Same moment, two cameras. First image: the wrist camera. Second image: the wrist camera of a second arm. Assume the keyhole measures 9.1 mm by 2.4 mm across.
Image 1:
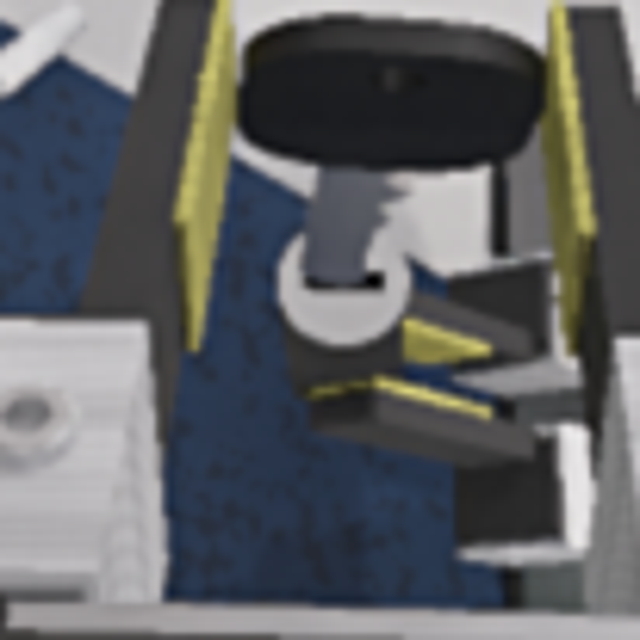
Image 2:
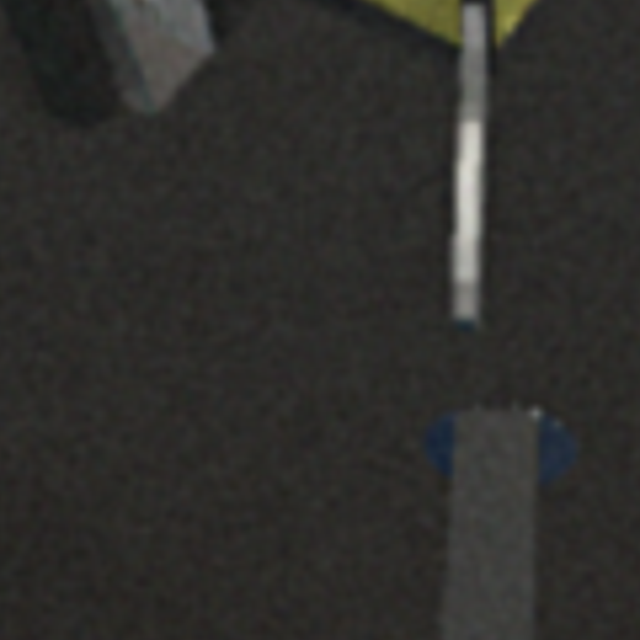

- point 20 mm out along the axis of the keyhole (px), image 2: [509, 273]
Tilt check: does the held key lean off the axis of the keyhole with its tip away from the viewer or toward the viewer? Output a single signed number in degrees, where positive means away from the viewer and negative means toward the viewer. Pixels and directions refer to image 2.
5.7
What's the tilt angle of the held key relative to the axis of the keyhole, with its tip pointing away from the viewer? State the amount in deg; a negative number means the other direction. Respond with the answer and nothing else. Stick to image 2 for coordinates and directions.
5.7
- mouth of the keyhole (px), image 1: [343, 281]
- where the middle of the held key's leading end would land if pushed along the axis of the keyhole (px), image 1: [340, 316]
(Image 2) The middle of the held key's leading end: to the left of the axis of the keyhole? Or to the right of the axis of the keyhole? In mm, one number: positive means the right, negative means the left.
-4
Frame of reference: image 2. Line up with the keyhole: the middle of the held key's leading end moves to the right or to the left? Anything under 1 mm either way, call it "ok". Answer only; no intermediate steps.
right
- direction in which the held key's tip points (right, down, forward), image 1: [-0.12, 0.40, 0.91]
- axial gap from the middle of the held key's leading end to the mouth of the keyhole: 14 mm
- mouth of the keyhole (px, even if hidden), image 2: [499, 449]
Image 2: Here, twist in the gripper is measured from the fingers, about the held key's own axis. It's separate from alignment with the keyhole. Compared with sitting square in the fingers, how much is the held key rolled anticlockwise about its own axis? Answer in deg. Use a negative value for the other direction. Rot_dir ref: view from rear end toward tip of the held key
-0.1
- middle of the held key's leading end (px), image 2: [464, 324]
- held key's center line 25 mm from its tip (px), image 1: [362, 191]
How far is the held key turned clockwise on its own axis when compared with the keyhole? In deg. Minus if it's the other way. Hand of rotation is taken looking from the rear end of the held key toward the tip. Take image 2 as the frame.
0.0
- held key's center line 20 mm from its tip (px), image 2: [471, 145]
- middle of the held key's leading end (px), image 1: [338, 276]
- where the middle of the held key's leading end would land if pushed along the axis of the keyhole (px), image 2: [456, 449]
